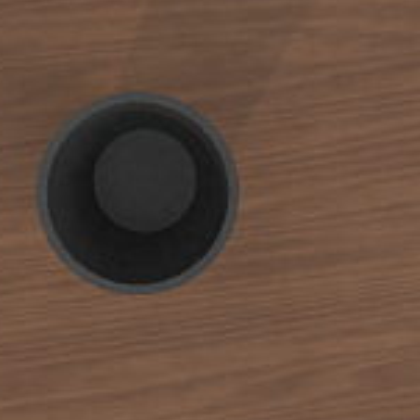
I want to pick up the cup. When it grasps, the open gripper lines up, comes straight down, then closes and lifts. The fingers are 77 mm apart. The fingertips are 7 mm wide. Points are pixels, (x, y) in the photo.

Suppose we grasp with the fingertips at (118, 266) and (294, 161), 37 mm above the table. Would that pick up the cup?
No
